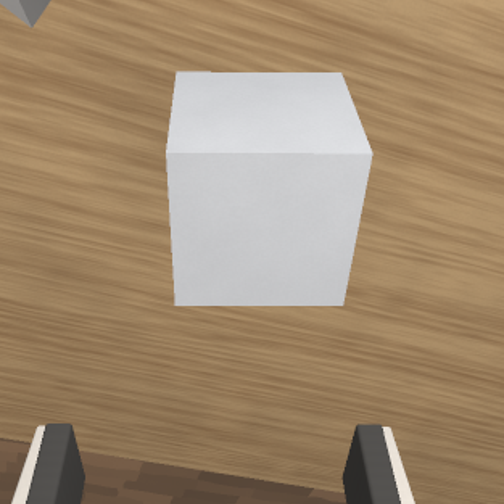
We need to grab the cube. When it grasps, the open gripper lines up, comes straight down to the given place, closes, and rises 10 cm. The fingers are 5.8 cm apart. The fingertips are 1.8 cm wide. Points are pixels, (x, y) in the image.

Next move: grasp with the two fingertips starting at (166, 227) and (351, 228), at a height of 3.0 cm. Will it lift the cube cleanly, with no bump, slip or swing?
Yes.
